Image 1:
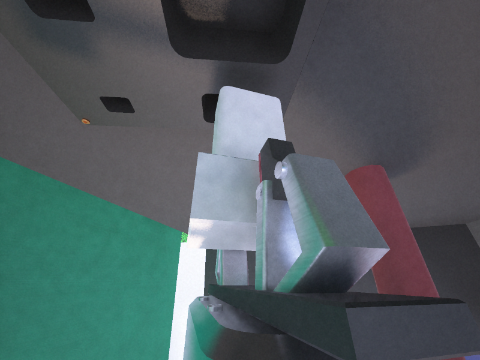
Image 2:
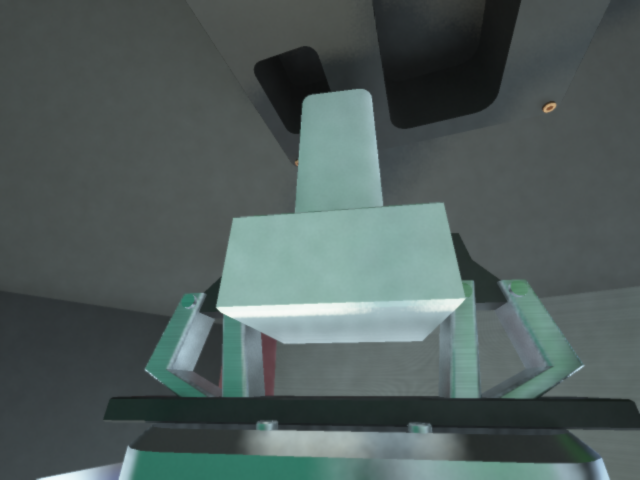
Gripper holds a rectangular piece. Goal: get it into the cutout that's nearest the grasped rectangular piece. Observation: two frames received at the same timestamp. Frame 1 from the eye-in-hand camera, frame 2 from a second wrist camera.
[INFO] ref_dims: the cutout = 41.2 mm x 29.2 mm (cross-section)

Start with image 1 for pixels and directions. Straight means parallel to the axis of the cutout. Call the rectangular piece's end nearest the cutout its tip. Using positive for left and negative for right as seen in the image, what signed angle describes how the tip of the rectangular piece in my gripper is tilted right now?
-2°

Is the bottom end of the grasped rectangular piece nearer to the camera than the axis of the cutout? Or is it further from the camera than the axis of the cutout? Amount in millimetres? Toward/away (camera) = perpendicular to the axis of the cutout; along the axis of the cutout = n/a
Nearer, 14.7 mm

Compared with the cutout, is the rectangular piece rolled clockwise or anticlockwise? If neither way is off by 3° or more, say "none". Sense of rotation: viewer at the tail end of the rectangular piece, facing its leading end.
Clockwise
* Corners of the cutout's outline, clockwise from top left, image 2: (248,64), (313,42), (342,122), (290,136)
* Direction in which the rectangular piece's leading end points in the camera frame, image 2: [0.00, -0.88, 0.47]
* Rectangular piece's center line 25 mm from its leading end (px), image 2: (341,174)
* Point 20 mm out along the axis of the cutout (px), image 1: (228,129)
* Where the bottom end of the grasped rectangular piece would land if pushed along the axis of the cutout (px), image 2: (339,108)
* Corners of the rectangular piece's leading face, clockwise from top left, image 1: (221,83), (283,99), (266,129), (214,119)
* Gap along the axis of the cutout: 16.0 mm
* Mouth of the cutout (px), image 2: (300,96)
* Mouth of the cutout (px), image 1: (228,110)
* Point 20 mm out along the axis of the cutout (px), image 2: (298,127)

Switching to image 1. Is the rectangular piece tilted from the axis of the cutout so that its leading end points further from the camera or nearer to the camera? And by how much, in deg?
Further, 1°
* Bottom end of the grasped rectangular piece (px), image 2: (340,132)
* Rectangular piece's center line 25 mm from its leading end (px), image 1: (247,137)
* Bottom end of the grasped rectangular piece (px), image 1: (246,109)

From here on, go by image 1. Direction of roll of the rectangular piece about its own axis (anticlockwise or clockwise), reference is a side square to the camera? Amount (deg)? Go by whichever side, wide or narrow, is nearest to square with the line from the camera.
Clockwise, 18°
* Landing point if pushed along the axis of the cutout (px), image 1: (245,93)

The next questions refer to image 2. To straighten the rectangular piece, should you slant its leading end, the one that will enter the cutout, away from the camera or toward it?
toward

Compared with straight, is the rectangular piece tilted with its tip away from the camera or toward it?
It's tilted with its tip away from the camera.
